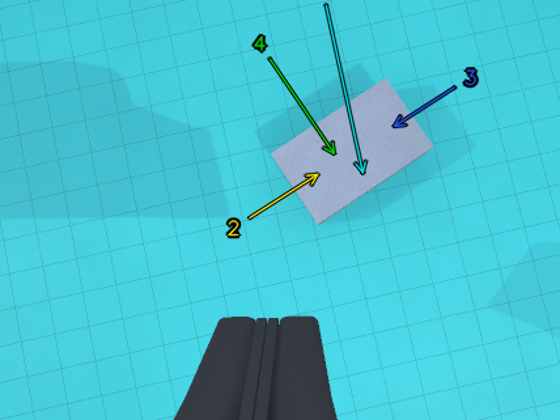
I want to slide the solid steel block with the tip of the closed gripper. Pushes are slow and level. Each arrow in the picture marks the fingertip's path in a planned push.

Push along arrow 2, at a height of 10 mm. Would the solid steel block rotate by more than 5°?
No.
